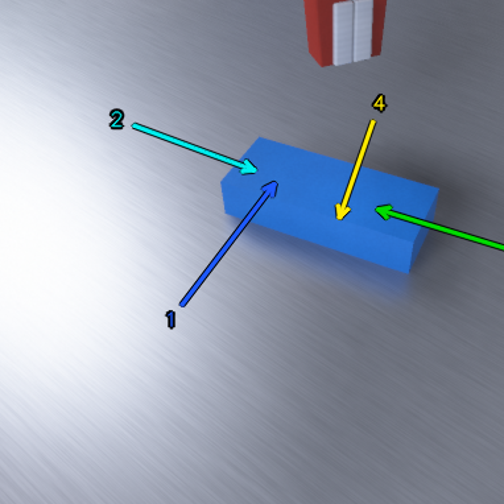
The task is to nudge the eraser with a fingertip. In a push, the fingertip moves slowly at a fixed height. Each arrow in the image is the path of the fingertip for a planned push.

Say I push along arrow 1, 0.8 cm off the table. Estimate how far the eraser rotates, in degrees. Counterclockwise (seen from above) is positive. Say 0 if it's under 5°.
-33
